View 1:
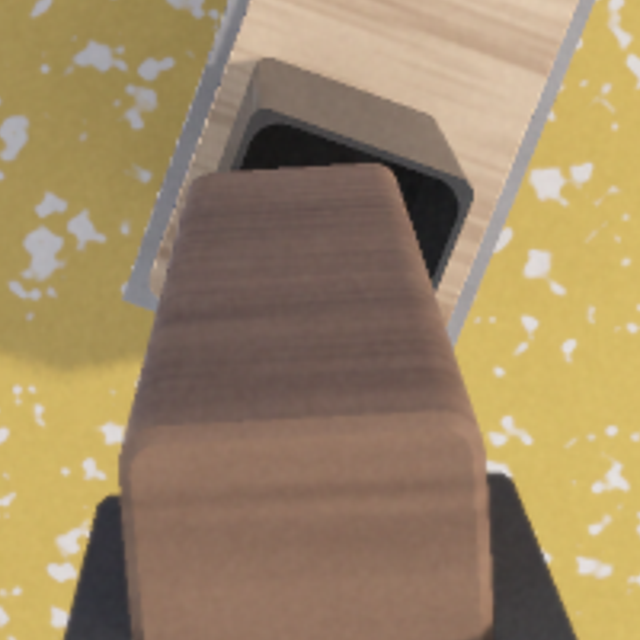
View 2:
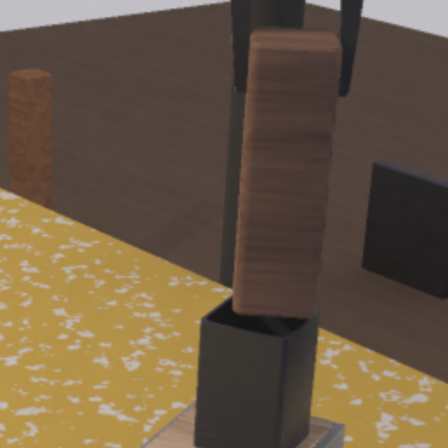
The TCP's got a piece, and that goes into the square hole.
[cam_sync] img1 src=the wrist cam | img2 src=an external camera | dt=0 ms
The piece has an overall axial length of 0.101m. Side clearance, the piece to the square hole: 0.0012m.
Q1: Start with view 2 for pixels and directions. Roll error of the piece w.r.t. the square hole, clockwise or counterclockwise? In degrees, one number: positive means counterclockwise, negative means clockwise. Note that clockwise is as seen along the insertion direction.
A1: +23.9

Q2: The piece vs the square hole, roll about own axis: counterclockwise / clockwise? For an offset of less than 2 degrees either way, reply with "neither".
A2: counterclockwise

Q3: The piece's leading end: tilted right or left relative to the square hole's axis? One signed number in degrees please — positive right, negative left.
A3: 0.0

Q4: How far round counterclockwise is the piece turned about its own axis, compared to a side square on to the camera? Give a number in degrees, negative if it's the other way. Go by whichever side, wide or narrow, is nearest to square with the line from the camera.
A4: +3.0

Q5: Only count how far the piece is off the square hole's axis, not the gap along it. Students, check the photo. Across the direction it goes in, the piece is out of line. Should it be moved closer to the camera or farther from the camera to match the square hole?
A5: Closer

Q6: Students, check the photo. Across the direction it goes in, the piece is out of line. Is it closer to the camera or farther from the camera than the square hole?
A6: Farther

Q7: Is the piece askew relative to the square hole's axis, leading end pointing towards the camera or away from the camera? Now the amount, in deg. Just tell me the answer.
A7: 0.0 degrees
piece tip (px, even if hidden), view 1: [296, 267]
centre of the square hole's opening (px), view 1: [325, 252]
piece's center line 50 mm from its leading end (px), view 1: [301, 385]
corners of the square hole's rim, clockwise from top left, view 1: [260, 114], [468, 189], [389, 387], [185, 314]
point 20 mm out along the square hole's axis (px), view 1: [329, 291]
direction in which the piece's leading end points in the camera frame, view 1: [0.03, -0.16, 0.99]
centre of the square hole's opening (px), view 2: [261, 314]
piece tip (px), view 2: [274, 302]
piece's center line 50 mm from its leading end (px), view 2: [284, 176]
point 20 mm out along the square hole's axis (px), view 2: [264, 266]
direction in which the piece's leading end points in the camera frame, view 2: [-0.04, 0.87, 0.50]
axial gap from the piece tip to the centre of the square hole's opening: 5.0 mm
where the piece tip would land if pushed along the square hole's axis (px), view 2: [273, 314]
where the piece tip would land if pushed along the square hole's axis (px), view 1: [296, 258]
